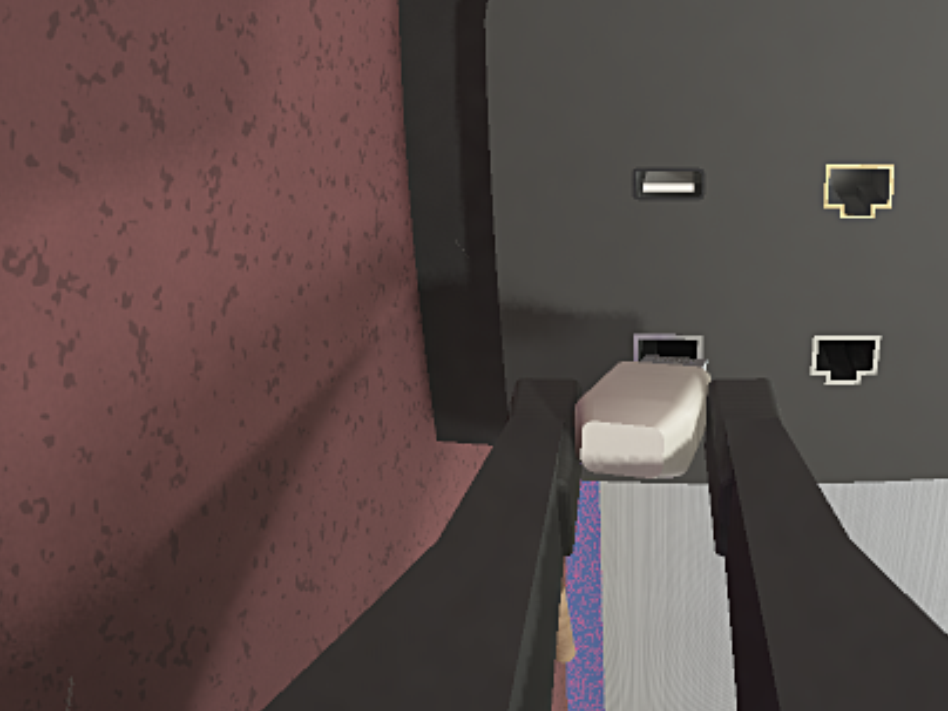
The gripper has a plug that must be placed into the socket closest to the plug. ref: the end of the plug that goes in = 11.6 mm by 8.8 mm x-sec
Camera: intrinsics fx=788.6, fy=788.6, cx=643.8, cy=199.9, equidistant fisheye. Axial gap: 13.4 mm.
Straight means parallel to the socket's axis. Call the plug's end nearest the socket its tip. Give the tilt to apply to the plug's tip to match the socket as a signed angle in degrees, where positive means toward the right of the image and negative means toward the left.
-9°
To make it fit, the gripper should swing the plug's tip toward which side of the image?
Left
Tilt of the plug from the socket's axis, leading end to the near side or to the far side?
Far side
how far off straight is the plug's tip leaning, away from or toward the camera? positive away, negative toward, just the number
+13°
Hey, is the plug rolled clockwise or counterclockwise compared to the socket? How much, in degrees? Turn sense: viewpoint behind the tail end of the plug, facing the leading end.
Clockwise, 1°
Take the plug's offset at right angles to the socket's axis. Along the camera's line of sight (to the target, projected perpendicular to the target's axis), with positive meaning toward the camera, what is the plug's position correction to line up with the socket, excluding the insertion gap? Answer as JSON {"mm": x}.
{"mm": -3}
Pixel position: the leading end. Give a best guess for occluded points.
(675, 374)
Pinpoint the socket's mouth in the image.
(667, 354)
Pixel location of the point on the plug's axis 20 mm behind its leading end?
(655, 403)
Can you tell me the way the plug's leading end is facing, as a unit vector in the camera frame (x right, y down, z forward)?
[0.21, -0.03, 0.98]
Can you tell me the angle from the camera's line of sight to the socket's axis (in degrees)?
26°
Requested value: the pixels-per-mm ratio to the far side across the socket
4.4
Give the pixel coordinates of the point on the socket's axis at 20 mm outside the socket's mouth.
(663, 402)
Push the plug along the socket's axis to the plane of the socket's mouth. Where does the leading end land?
(677, 343)
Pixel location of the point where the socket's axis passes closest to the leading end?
(665, 385)
